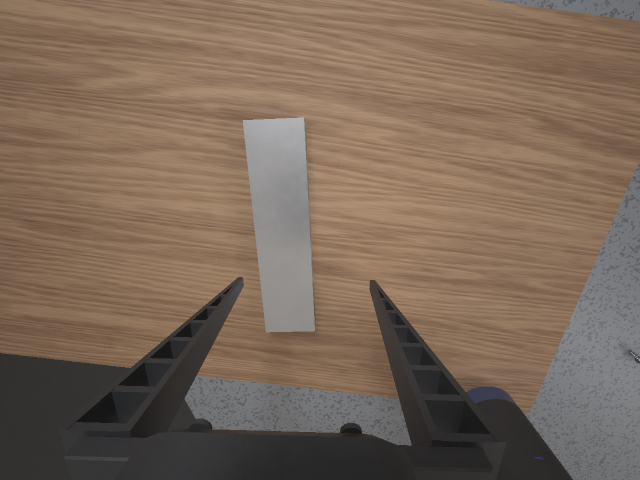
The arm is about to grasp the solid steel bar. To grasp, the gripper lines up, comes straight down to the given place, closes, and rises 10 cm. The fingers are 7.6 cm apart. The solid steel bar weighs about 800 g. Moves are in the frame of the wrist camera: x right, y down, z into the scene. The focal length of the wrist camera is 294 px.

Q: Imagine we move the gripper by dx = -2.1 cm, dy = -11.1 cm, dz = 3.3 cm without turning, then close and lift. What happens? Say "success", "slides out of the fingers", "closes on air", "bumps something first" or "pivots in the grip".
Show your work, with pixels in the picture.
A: Open fingertips: (226, 119) and (332, 121)
Their height above the table: 0.5 cm
Way in: clear.
The fingers overlap it by 0.9 cm from their tips.
Width at the pads: 4.2 cm
Once gripped, the pads press on it head-on.
Weight: about 800 g
Center of mass: (284, 234), 8.4 cm horizontally from the middle of where it's gripped
That's more twist than the pads can resist.
Answer: pivots in the grip

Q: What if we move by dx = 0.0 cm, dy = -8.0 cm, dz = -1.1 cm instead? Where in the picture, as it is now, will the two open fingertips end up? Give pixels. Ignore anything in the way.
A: (238, 143) and (372, 145)

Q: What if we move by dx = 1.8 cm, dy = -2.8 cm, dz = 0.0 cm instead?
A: (272, 234) and (398, 237)

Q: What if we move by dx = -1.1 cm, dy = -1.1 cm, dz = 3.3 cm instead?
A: (240, 259) and (346, 262)

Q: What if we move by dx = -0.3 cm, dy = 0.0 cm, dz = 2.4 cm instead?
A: (248, 276) and (359, 279)
